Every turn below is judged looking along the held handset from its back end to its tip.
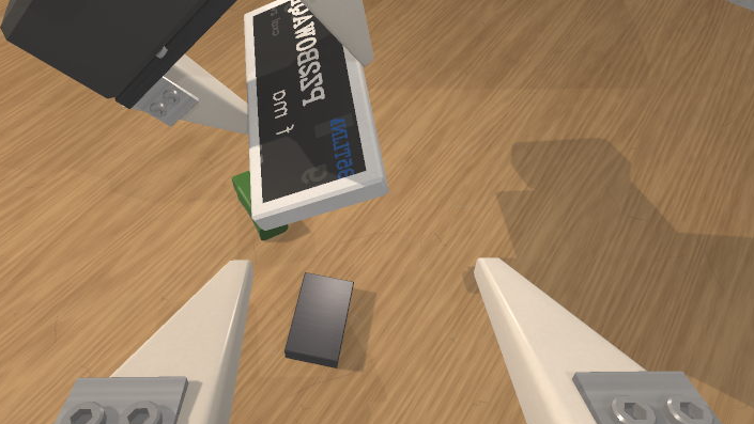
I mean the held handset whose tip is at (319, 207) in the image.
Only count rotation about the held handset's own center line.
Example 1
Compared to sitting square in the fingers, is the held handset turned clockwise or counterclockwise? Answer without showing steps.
Counterclockwise
